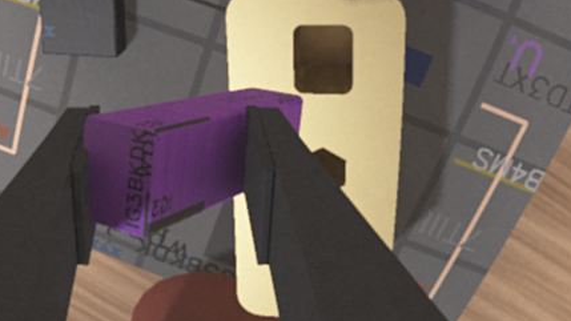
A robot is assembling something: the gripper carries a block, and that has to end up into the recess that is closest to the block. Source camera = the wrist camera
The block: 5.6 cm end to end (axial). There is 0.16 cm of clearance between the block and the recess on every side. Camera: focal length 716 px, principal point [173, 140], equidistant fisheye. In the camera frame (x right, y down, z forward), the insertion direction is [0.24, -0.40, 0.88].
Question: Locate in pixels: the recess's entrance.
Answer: [323, 60]
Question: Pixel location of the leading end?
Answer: [271, 128]
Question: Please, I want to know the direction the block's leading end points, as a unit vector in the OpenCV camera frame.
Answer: [0.53, -0.14, 0.84]
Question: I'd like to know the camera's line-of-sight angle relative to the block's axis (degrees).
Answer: 25°
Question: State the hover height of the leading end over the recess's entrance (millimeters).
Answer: 44.6 mm
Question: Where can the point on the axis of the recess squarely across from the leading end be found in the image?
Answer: [313, 123]
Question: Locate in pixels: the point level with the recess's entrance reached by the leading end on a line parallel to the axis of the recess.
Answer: [290, 65]
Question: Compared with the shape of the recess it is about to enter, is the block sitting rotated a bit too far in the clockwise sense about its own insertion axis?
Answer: Yes
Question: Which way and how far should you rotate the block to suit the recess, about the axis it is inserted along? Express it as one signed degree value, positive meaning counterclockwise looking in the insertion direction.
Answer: +4°
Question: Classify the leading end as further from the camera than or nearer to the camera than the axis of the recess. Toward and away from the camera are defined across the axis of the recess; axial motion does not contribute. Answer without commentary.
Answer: Further
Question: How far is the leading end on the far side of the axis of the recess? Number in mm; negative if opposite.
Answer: 3.4
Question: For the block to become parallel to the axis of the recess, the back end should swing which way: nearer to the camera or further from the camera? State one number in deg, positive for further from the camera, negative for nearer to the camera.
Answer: 11
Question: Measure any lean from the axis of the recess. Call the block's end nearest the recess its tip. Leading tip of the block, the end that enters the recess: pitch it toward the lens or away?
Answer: Toward the lens
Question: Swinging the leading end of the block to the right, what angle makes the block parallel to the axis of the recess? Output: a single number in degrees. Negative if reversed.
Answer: -20
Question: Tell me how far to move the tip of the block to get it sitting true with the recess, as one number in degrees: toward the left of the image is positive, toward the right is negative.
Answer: 20°
